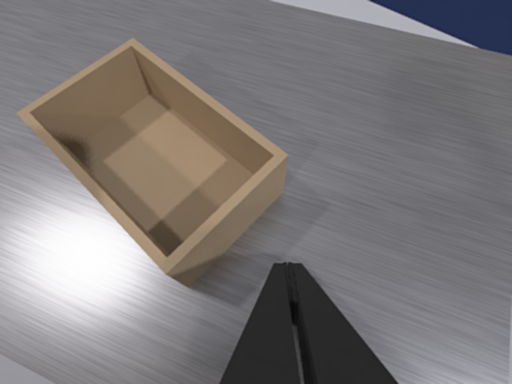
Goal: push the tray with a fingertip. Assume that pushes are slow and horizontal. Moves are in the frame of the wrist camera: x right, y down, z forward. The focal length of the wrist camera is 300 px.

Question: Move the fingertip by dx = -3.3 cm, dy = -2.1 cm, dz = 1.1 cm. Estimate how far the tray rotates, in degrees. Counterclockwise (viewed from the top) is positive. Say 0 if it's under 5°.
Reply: 0
